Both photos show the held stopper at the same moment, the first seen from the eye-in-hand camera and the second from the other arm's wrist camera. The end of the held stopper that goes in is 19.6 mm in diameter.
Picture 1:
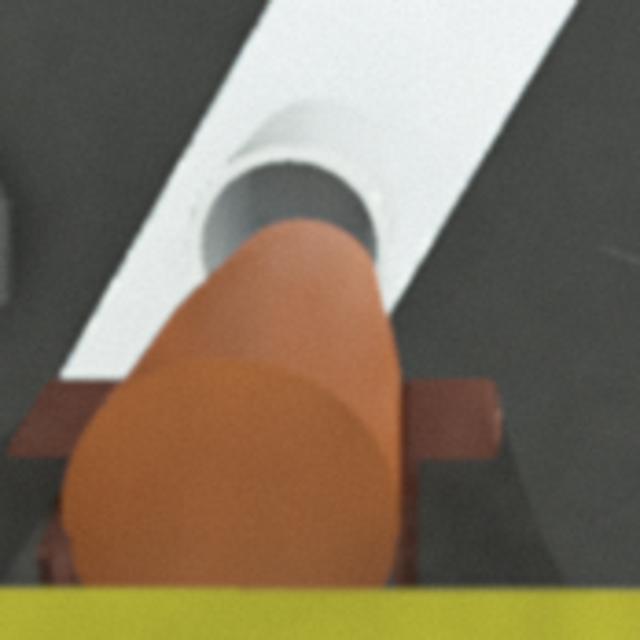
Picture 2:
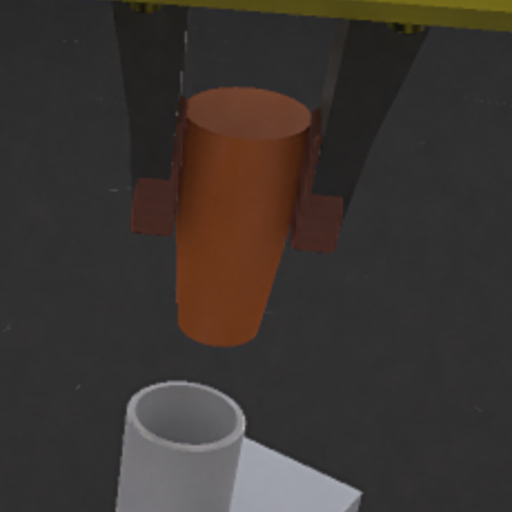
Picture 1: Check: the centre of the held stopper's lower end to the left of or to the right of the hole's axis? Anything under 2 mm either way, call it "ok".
Right

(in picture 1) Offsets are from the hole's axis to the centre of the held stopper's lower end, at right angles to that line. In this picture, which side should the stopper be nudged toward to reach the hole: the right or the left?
It should be nudged toward the left.

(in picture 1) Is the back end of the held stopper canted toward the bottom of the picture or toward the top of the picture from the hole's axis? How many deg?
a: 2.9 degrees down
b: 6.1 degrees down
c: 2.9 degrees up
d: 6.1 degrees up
a

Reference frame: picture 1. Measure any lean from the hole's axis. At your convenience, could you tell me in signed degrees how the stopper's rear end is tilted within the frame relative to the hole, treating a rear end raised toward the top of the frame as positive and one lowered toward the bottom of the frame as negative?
-2.9°
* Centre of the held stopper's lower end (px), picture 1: [302, 295]
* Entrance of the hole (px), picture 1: [289, 247]
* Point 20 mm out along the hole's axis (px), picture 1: [267, 296]
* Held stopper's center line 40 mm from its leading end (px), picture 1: [235, 501]
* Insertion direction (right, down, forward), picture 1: [0.01, -0.13, 0.99]
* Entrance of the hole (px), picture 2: [186, 413]
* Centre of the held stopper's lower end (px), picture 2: [217, 323]
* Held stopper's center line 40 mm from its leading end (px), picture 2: [246, 124]
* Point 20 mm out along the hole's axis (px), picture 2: [198, 327]
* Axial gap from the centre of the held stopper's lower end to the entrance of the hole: 21.0 mm
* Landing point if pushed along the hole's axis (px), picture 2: [203, 414]
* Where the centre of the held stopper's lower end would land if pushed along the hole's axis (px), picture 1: [319, 243]
